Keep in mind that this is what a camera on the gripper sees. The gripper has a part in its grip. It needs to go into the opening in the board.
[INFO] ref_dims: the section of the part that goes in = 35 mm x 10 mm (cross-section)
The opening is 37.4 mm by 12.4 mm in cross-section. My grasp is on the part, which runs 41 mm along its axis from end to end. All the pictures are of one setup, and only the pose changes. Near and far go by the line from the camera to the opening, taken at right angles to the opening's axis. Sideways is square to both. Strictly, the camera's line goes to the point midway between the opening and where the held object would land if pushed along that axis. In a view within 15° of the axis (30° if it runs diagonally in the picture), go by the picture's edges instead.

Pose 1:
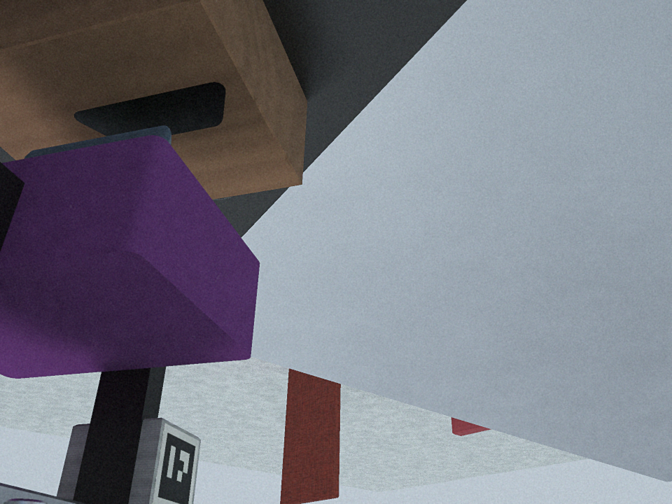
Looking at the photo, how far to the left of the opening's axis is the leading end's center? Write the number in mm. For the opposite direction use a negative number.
+7.8
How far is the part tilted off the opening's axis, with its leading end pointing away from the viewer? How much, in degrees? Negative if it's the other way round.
0
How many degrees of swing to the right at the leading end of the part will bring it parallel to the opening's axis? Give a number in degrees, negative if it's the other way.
0
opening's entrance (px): x=157, y=116

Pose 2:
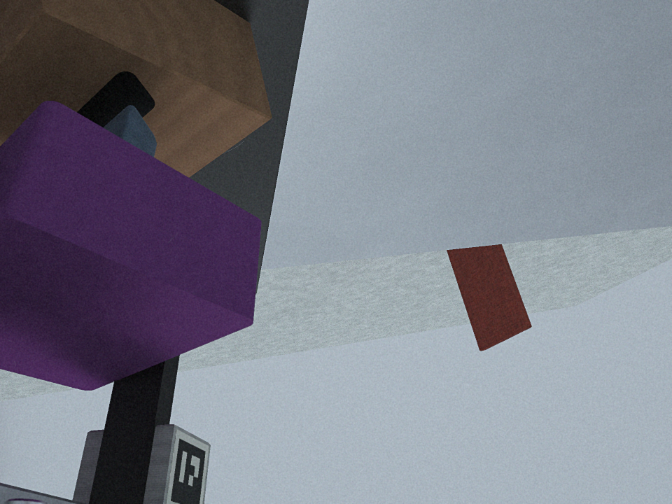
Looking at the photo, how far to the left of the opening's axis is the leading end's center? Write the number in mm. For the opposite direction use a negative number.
-1.1
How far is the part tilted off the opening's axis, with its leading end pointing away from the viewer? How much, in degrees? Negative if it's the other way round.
+7
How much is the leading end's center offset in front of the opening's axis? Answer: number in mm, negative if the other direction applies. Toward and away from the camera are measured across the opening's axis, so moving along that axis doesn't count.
+1.9
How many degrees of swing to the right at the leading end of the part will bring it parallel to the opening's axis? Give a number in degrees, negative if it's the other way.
-16
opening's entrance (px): x=98, y=125

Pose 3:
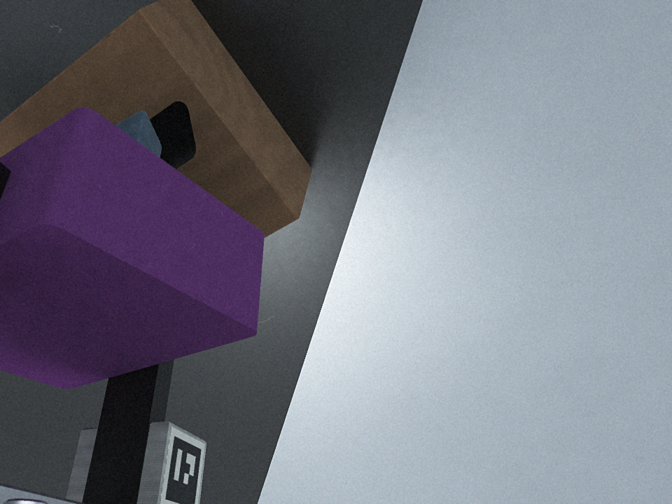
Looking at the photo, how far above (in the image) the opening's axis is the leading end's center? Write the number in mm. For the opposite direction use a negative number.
+5.9
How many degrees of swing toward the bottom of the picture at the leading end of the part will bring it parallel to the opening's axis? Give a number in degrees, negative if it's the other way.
+23
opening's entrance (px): x=138, y=161

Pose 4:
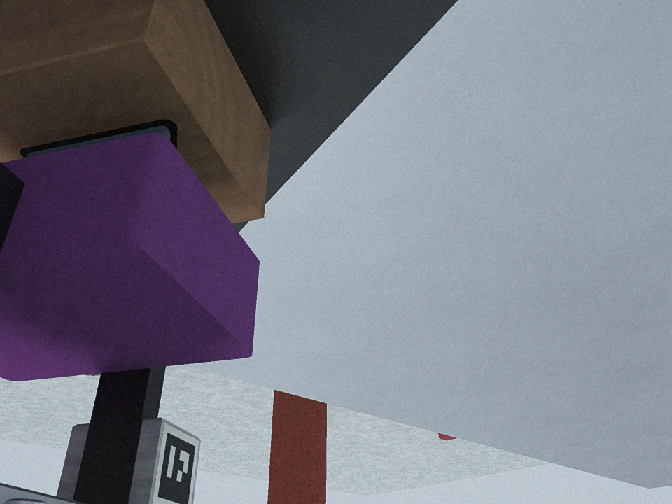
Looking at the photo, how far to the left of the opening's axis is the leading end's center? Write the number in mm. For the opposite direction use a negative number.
0.0
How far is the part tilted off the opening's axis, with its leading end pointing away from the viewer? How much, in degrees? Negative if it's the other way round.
0
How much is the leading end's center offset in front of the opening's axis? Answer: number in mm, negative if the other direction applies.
0.0
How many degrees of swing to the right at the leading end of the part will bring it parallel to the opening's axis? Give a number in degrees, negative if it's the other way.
0
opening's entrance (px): x=107, y=153

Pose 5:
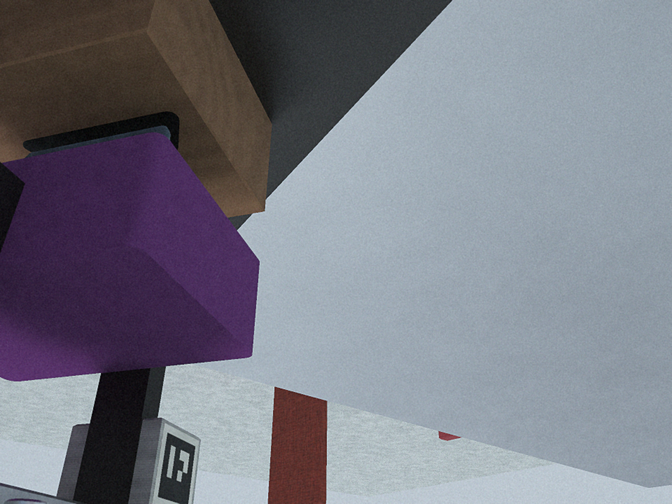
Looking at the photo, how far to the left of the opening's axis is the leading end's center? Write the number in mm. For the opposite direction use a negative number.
+0.1
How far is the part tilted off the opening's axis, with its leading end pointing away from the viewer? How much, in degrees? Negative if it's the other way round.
0
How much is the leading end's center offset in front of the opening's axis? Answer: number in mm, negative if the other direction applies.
0.0
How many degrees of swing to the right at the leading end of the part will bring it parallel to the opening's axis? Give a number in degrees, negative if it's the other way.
0
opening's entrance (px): x=110, y=145

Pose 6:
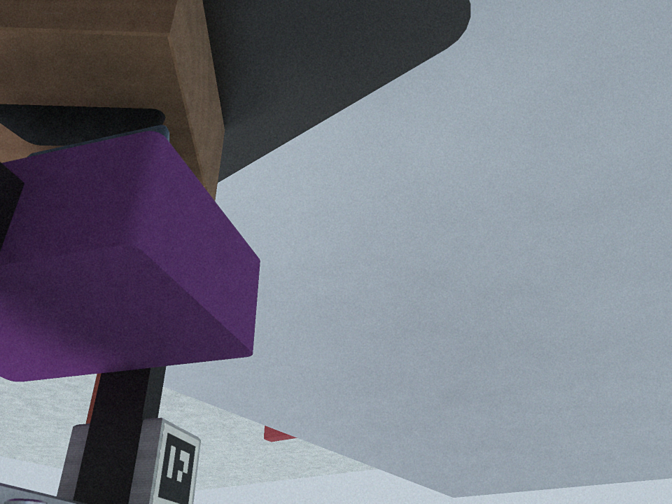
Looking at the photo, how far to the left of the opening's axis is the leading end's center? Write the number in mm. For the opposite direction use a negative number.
-6.4
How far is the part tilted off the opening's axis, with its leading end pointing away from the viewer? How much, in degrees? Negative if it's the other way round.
0
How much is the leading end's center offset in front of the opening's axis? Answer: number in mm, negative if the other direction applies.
-0.7
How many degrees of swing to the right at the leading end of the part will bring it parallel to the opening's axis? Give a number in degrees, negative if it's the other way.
0
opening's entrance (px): x=81, y=127

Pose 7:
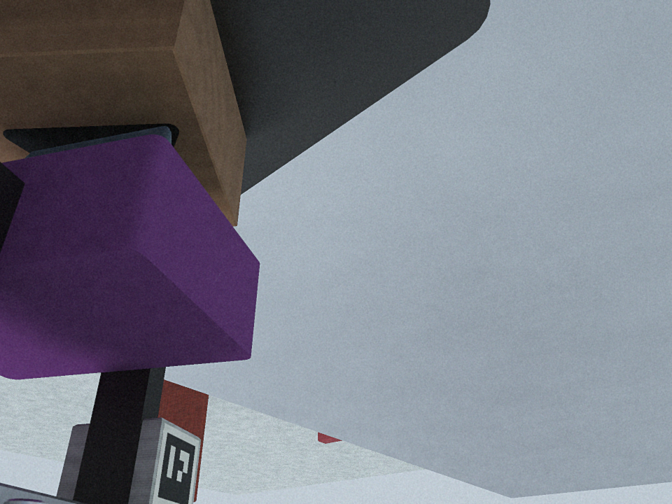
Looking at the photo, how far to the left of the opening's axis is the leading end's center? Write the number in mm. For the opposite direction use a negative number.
-2.3
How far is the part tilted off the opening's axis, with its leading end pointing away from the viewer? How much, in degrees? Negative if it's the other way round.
-1
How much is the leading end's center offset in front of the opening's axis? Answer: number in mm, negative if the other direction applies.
-0.3
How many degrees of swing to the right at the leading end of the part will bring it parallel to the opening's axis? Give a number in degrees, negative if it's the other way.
-1
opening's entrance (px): x=98, y=146

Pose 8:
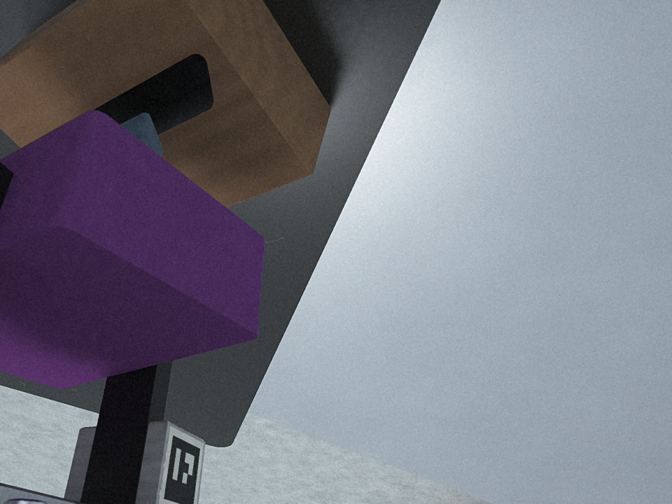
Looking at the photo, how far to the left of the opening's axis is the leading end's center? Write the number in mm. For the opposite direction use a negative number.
+2.7
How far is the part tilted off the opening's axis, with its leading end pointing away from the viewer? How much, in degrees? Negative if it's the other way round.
-5
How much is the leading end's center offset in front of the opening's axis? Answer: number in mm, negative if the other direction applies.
-4.8
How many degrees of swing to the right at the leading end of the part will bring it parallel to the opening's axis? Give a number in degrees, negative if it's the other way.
+15
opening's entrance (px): x=155, y=106
